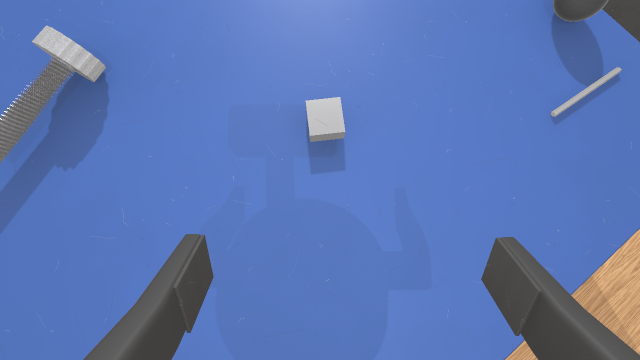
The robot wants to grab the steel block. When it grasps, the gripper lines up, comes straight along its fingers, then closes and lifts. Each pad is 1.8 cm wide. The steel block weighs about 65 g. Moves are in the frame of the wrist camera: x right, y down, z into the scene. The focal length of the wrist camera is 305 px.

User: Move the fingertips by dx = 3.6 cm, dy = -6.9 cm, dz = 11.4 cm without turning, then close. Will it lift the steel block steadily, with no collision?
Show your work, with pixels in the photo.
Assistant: Open fingertips: [320, 117] and [450, 119]
Their height above the table: 1.1 cm
Way in: a finger hits the steel block at [316, 134].
Answer: No

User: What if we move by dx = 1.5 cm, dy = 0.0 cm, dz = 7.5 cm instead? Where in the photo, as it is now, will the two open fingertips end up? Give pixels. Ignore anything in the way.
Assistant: [283, 223] and [442, 225]

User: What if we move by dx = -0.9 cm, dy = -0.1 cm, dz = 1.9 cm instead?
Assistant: [203, 242] and [437, 244]

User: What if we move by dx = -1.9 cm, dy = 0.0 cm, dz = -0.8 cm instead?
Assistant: [138, 262] and [440, 265]
